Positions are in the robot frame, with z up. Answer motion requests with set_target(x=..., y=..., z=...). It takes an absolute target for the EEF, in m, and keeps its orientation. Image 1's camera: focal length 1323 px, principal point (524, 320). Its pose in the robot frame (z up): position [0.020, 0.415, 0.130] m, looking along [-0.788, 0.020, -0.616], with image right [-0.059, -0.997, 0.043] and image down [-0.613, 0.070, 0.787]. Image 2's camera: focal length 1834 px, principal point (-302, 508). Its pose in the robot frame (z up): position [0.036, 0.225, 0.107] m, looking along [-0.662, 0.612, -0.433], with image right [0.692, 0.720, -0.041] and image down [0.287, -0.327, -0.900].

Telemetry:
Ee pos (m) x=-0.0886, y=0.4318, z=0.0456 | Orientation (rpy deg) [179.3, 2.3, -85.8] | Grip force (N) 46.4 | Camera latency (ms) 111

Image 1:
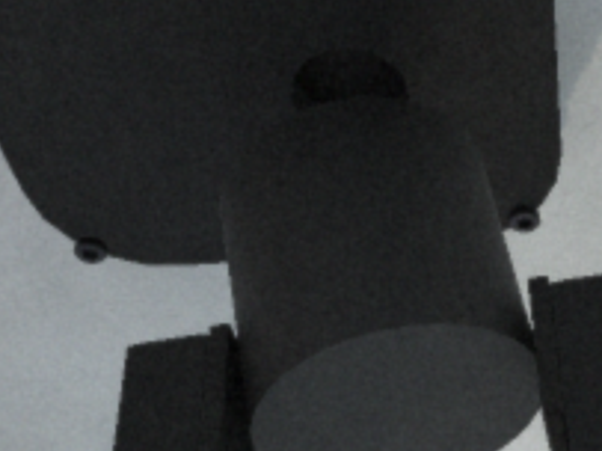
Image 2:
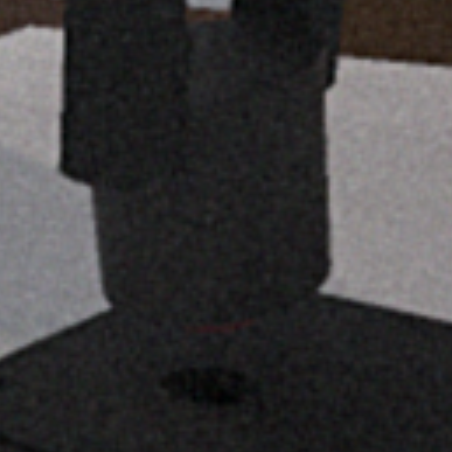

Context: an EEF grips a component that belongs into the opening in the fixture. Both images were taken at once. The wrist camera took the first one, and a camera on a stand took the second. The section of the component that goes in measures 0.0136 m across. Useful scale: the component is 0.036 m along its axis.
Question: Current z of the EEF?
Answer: 0.0456

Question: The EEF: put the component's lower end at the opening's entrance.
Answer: set_target(x=-0.0885, y=0.4318, z=0.0351)

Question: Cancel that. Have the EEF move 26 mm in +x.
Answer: set_target(x=-0.0626, y=0.4318, z=0.0456)
